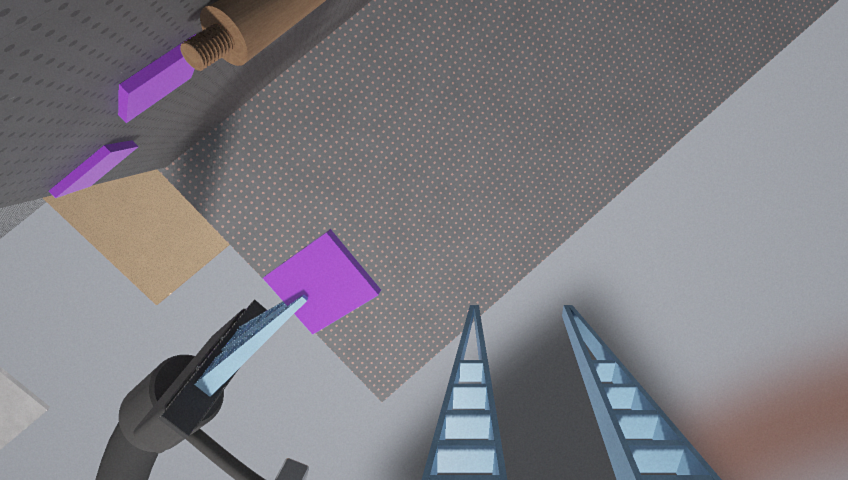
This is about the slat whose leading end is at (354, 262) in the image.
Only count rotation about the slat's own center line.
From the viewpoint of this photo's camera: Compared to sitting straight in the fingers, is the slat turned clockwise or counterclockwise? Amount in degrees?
5° clockwise
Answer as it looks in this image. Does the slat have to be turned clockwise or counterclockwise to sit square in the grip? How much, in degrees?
5° counterclockwise
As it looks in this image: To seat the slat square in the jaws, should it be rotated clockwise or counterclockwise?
counterclockwise
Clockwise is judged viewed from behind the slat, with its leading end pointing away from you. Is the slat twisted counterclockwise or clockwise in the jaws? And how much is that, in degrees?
5° counterclockwise
